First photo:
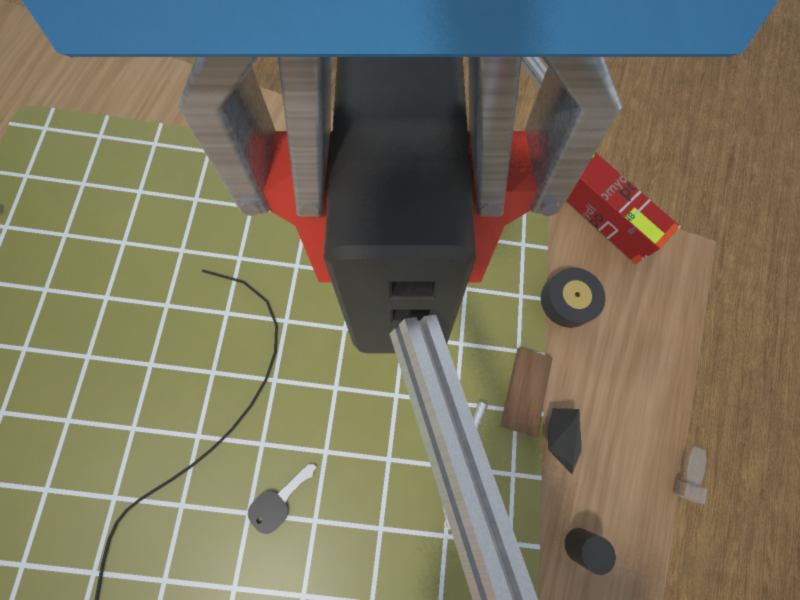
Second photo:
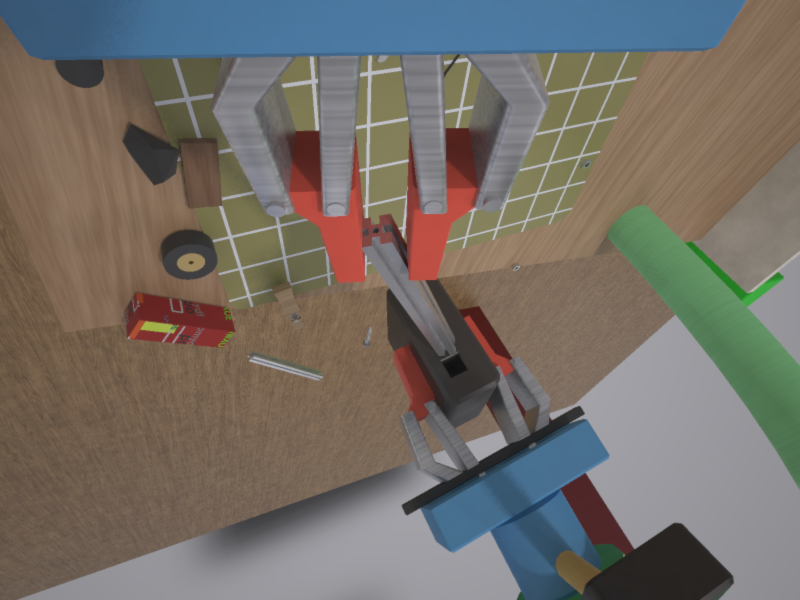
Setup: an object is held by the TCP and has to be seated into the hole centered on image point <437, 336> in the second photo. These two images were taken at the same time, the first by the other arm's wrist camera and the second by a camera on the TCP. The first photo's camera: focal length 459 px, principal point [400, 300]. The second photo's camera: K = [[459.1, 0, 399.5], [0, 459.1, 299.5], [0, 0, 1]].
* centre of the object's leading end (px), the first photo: [412, 324]
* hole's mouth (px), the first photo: [411, 316]
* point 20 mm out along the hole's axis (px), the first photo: [411, 383]
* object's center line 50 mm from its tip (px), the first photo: [476, 515]
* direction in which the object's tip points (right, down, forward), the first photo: [-0.29, -0.89, 0.36]
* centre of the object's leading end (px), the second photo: [446, 346]
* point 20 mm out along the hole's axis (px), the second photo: [440, 321]
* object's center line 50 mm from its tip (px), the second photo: [430, 319]
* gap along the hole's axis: 5.8 mm
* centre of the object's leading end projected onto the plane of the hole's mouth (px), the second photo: [445, 350]
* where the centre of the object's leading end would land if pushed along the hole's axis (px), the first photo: [412, 304]
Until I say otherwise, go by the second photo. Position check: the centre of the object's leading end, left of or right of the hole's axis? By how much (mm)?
right, 6.6 mm
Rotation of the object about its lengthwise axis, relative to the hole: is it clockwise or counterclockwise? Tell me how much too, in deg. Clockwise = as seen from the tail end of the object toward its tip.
clockwise, 25°
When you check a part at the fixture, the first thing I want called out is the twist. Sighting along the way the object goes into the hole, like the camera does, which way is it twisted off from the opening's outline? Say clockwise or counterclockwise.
clockwise
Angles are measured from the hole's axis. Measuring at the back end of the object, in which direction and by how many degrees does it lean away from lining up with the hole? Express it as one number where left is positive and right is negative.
+13°
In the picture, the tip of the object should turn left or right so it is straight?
left
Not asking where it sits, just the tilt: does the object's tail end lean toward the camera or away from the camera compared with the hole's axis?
toward
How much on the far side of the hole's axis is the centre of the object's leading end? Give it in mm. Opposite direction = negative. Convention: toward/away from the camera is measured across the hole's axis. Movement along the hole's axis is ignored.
-7.7
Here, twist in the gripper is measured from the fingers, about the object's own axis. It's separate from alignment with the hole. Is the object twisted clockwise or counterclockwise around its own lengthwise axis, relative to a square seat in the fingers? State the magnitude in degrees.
counterclockwise, 1°
